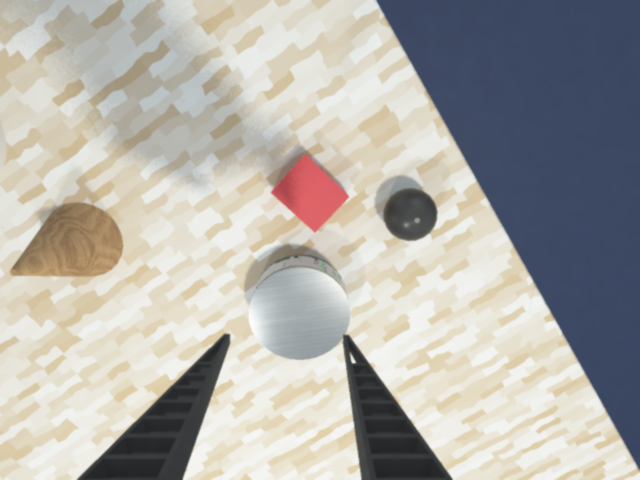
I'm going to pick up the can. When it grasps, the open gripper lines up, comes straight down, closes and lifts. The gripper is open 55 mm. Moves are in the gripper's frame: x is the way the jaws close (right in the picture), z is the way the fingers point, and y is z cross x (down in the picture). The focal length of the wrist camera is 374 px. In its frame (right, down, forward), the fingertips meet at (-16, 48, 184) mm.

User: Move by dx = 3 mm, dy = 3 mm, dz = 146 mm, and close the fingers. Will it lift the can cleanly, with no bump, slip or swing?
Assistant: No.

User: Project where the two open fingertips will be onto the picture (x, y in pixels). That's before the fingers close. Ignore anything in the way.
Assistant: (268, 254) and (332, 255)

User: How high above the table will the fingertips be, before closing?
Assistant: 10 mm

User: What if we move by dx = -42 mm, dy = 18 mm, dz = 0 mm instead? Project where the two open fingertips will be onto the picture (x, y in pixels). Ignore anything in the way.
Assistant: (146, 369) and (257, 370)

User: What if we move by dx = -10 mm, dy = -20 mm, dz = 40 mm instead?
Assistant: (225, 270) and (321, 272)

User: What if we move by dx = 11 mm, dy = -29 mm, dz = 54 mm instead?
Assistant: (265, 250) and (355, 251)

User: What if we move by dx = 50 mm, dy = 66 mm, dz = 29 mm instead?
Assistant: (326, 410) and (415, 410)

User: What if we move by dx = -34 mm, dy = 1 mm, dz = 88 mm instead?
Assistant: (207, 274) and (284, 275)

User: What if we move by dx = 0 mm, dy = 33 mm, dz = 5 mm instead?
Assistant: (234, 389) and (339, 390)

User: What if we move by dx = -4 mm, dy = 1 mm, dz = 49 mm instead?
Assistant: (239, 298) and (329, 299)

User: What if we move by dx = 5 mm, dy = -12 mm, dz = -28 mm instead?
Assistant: (227, 346) and (361, 347)
